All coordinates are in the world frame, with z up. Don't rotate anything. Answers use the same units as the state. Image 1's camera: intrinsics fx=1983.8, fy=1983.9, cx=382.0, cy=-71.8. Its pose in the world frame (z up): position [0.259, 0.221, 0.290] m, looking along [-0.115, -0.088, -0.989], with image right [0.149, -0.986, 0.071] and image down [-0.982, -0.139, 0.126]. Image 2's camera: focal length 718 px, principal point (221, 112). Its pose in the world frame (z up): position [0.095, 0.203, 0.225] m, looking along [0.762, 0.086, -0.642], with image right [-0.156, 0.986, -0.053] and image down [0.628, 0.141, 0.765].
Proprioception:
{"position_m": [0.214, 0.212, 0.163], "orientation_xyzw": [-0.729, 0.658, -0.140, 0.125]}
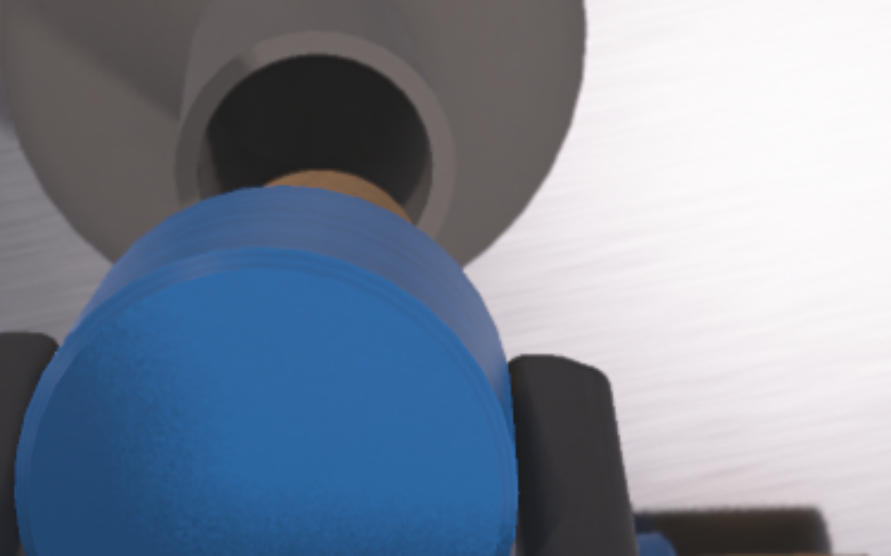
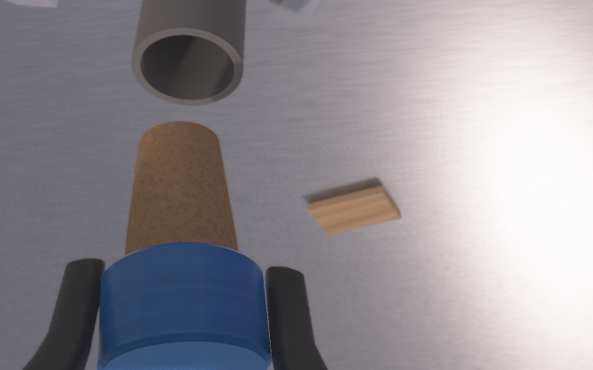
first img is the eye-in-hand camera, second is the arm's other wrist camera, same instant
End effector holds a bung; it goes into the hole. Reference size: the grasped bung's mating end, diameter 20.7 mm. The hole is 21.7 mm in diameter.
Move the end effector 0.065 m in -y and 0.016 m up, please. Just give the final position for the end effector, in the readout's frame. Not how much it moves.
[0.214, 0.147, 0.179]
